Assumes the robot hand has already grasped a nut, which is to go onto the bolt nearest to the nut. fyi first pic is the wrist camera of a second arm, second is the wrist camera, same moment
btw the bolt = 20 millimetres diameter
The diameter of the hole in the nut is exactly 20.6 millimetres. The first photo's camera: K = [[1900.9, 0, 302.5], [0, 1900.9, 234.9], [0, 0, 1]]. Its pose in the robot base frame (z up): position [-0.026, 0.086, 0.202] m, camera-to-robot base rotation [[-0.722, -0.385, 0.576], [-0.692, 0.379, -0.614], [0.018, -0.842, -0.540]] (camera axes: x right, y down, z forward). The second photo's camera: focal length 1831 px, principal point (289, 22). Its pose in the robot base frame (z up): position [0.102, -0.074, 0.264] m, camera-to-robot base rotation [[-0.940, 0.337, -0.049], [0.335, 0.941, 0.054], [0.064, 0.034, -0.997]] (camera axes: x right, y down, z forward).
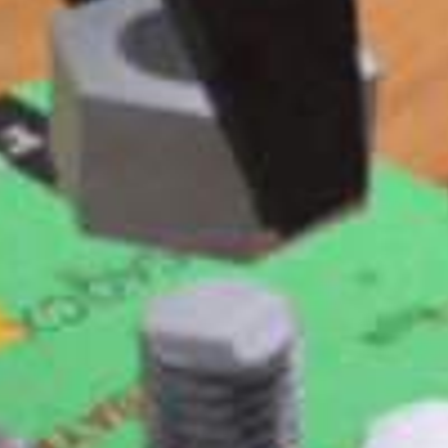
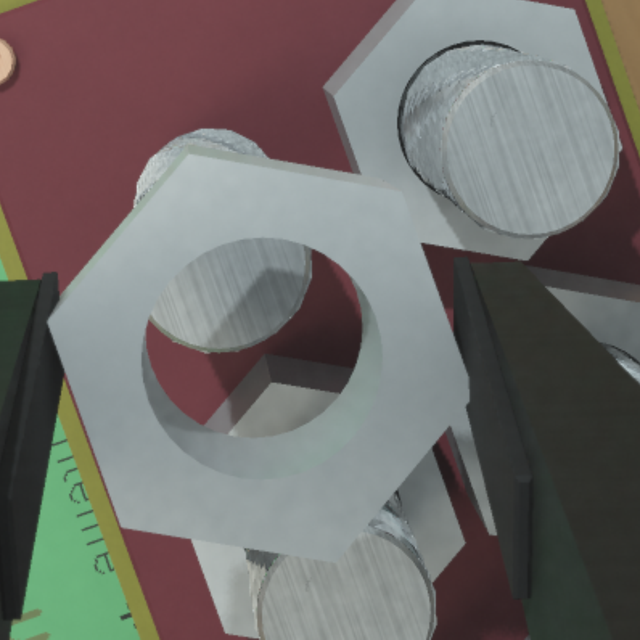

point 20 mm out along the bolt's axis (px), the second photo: (225, 298)
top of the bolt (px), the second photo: (219, 263)
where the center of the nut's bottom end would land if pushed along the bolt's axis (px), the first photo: (207, 336)
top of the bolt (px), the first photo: (218, 319)
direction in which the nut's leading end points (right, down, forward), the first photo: [-0.06, 0.85, 0.52]
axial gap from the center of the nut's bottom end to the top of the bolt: 21.3 mm
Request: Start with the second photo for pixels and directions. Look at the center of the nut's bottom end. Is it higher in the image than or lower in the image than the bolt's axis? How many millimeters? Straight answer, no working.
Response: lower, 2.6 mm
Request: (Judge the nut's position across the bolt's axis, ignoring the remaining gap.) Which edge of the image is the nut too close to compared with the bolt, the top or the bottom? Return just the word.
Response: bottom
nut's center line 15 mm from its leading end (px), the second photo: (261, 354)
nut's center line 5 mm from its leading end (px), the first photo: (207, 141)
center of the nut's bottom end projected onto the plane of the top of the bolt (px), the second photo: (245, 288)
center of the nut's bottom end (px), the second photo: (254, 328)
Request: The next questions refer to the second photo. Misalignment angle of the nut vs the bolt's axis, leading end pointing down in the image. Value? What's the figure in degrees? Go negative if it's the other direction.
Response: 3
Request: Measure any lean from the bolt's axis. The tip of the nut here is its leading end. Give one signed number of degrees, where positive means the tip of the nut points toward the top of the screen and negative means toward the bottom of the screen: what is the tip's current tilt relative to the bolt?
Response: -3
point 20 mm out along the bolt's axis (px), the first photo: (217, 175)
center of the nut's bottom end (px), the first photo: (205, 181)
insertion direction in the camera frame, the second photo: [-0.06, -0.03, 1.00]
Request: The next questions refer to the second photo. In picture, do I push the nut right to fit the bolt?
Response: No
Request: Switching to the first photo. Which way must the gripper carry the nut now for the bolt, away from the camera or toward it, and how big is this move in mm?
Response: Away from the camera, 3.5 mm.
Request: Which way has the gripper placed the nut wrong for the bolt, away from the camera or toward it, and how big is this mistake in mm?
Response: Toward the camera, 3.5 mm.
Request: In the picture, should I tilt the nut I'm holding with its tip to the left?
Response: No
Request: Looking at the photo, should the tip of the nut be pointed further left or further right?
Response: It should be pointed further right.
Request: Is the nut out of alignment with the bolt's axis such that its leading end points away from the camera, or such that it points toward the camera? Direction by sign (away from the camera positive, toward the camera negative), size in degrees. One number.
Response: -1
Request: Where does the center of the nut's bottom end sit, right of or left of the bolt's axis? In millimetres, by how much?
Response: left, 1.3 mm
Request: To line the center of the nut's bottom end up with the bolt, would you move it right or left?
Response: right
